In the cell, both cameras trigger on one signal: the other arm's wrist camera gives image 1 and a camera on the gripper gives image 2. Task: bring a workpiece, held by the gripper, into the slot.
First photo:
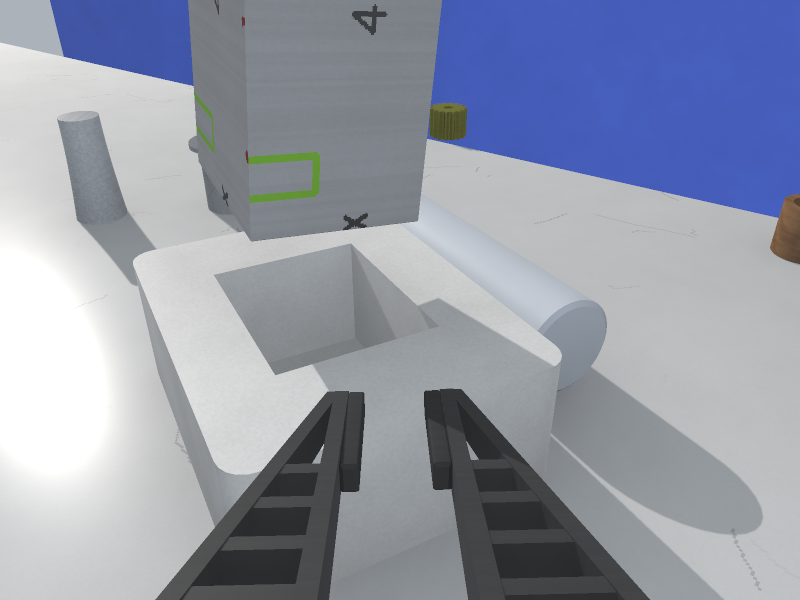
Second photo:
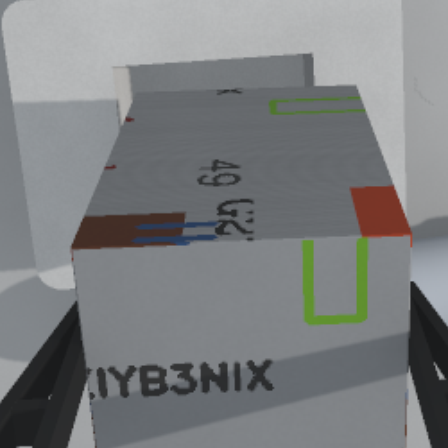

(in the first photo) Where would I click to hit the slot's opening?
[319, 298]

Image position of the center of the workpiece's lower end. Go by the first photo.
[301, 190]

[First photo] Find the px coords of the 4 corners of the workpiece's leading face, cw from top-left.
[198, 162], [338, 152], [417, 221], [250, 242]

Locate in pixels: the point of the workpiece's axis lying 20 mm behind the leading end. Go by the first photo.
[302, 103]

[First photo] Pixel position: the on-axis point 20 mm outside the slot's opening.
[313, 223]

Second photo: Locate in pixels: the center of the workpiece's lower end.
[250, 167]

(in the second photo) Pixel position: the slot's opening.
[219, 136]

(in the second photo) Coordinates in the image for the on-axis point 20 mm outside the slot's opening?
[218, 161]

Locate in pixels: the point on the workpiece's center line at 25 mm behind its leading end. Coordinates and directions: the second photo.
[249, 220]

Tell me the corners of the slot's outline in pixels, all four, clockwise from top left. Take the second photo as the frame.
[112, 66], [312, 53], [320, 201], [129, 217]

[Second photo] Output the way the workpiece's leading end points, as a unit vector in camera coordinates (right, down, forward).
[-0.05, -0.33, 0.94]

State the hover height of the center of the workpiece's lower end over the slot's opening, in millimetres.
25.5

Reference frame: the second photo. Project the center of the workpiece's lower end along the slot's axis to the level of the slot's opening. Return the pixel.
[247, 135]

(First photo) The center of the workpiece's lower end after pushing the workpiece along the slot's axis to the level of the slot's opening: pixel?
[309, 286]

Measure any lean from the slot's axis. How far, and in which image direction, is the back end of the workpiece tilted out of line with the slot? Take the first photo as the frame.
5.3° to the right

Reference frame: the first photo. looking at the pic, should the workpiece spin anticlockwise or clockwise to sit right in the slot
anticlockwise

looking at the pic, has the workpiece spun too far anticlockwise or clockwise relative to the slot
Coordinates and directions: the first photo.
clockwise

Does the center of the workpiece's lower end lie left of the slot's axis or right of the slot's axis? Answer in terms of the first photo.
Left

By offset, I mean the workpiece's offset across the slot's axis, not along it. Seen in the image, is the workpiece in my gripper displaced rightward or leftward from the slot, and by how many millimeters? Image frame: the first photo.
Leftward, 2.1 mm

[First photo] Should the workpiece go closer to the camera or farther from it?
Closer

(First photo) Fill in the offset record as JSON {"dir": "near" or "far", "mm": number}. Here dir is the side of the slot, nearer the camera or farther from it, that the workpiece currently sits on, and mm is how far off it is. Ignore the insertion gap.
{"dir": "far", "mm": 6.7}

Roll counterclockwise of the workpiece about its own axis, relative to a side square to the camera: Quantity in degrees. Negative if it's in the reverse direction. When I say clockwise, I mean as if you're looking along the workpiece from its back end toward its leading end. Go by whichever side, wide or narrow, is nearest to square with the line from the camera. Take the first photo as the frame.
19.5

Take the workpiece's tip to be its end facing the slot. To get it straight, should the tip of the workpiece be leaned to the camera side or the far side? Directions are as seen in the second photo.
Lean it 5.0° to the far side.

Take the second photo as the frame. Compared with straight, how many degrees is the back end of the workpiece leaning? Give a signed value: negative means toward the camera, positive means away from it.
+5.0°
